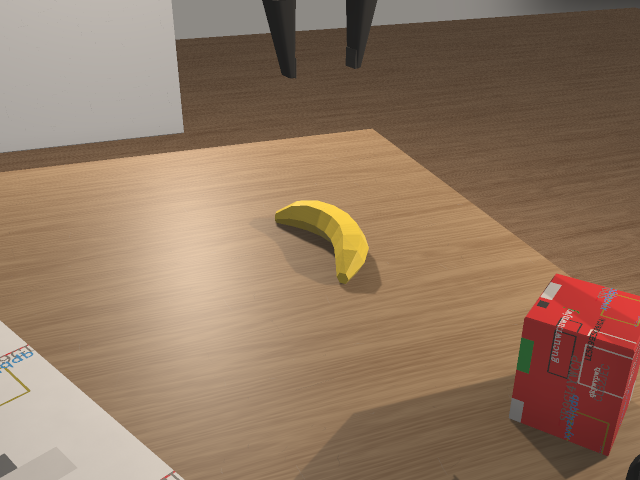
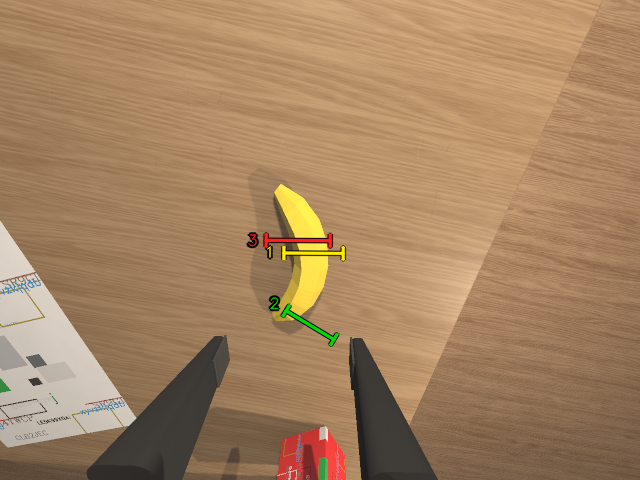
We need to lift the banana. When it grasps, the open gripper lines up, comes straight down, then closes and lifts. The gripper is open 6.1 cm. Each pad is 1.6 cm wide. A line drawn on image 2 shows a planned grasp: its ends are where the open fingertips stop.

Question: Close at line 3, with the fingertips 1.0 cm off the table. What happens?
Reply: It's held firmly, and lifts cleanly.
